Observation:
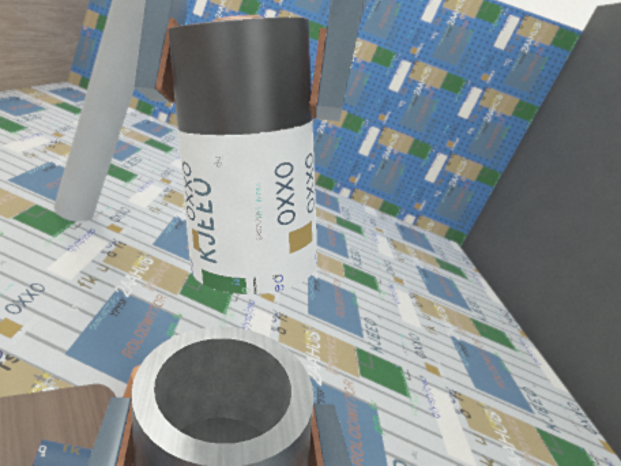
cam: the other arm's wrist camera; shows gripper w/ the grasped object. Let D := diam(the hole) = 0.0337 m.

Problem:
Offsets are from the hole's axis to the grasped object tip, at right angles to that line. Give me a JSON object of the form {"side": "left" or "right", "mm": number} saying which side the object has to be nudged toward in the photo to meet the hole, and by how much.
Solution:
{"side": "left", "mm": 7}

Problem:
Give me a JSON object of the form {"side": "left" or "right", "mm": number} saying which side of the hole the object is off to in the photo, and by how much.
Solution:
{"side": "right", "mm": 7}

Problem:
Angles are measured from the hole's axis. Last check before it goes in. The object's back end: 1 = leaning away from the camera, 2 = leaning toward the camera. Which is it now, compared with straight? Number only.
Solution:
1

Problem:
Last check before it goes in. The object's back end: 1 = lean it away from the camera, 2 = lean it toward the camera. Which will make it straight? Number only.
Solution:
2

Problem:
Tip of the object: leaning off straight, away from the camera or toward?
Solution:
Toward

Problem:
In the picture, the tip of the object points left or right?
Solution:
right

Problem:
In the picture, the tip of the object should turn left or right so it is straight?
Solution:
left

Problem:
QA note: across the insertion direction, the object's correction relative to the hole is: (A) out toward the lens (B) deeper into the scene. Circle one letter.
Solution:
A

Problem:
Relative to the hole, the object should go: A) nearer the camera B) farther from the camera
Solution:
A

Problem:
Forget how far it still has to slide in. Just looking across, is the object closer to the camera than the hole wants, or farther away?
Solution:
farther away
